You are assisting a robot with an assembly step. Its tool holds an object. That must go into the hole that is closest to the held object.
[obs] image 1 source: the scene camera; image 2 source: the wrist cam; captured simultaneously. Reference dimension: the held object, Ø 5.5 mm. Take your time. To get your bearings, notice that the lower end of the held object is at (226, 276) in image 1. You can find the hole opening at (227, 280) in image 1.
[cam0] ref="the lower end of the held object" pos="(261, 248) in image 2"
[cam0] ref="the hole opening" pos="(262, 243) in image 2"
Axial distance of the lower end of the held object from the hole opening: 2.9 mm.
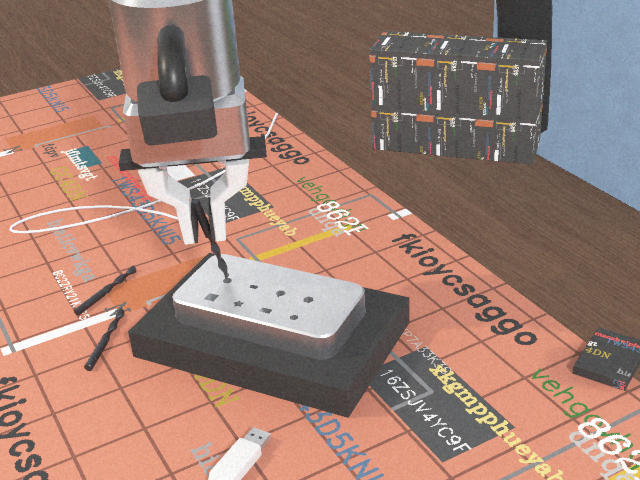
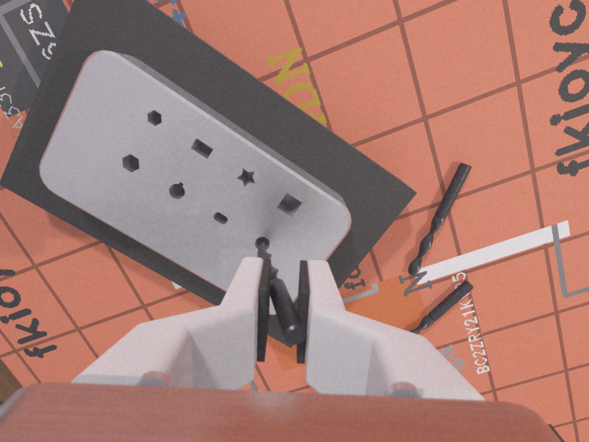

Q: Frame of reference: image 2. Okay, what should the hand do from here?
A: Tilt the object's tail end 11° left and 6° farther from the camera, pivoting on its leading end. Move the object 0.7 mm closer to the camera. Then push it straight in.
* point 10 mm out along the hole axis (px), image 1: (225, 267)
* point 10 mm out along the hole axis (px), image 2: (260, 254)
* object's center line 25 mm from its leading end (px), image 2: (271, 274)
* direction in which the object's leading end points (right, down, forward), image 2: [-0.21, -0.27, 0.94]
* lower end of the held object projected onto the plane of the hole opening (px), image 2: (262, 245)
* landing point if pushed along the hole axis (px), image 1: (227, 280)
